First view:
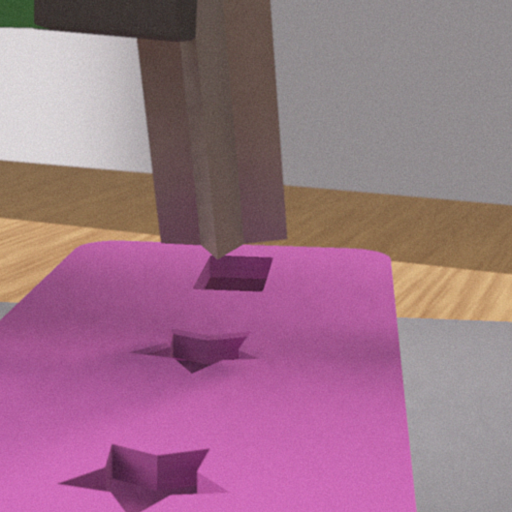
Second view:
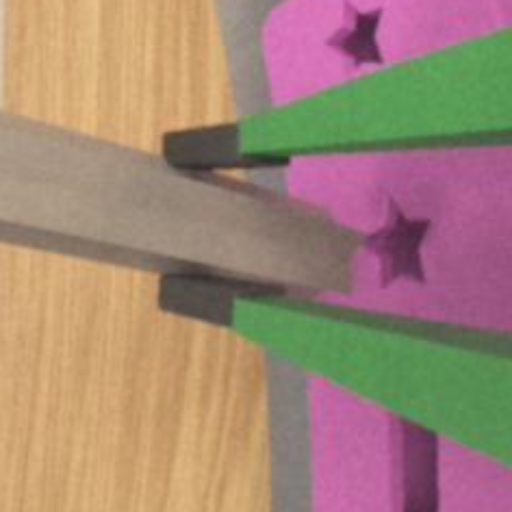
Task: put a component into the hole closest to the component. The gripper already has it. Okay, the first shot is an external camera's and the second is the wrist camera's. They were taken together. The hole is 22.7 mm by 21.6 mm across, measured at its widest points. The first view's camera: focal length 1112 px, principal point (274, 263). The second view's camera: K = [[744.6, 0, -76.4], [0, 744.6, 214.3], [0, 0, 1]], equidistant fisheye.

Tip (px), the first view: (226, 233)
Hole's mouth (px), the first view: (202, 348)
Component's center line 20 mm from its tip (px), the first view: (216, 124)
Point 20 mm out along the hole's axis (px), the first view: (202, 240)
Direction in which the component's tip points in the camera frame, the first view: [0.07, 0.92, 0.39]
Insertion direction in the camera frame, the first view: [-0.02, 0.97, 0.25]
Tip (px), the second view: (329, 258)
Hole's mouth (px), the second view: (395, 245)
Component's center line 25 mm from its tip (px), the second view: (252, 238)
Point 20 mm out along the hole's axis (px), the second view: (342, 244)
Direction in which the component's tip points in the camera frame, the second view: [0.93, 0.20, 0.30]
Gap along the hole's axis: 21 mm
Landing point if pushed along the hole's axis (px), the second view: (385, 257)
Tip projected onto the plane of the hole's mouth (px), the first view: (225, 345)
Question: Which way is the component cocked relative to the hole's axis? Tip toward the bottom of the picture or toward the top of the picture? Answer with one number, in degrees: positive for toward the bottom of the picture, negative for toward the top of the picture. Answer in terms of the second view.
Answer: 9
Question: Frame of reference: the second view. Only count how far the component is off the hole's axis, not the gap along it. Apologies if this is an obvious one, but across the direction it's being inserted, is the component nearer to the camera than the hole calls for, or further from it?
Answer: further
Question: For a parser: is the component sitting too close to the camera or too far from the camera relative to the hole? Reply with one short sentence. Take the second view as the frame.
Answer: It is too far from the camera.
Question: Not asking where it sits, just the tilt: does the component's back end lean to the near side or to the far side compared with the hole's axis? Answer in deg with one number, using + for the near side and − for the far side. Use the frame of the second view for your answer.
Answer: 3
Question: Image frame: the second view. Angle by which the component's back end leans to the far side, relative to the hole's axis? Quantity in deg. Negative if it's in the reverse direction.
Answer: -3
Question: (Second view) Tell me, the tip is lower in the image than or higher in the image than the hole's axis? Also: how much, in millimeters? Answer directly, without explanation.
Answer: 3 mm lower
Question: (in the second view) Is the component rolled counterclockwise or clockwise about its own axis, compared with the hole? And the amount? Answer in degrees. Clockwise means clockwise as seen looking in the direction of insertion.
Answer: 1° clockwise
